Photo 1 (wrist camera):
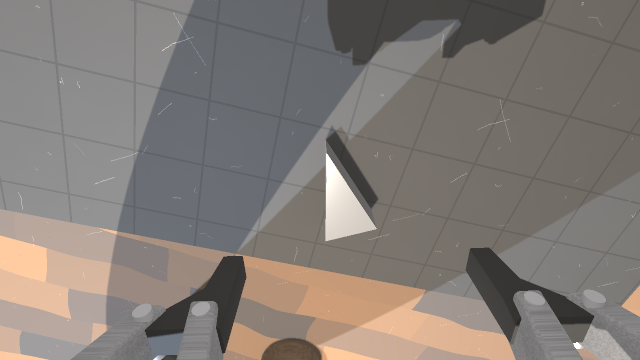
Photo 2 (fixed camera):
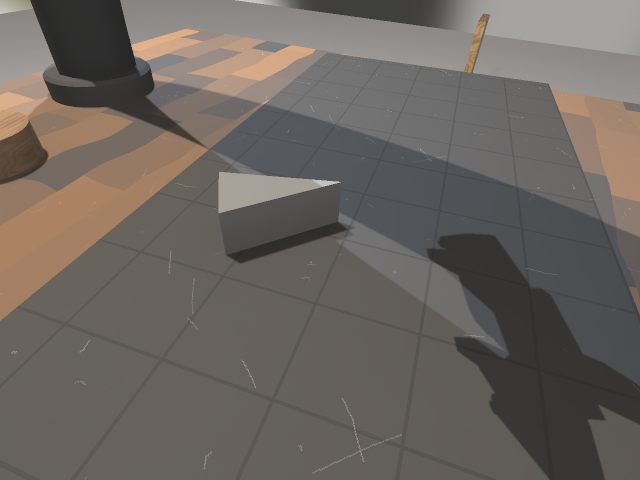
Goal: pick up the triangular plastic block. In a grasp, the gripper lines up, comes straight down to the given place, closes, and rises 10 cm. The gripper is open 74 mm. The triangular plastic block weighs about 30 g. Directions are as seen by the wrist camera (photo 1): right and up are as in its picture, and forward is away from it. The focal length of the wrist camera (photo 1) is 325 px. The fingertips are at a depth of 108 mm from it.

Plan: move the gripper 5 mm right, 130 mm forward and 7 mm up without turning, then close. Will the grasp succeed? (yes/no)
yes

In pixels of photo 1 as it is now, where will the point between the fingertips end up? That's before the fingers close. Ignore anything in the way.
[343, 207]

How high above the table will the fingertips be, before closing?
12 mm

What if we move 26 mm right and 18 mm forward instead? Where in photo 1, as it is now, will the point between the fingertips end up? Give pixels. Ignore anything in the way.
[418, 251]

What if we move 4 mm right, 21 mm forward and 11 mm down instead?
[359, 277]

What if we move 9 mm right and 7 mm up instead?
[382, 241]
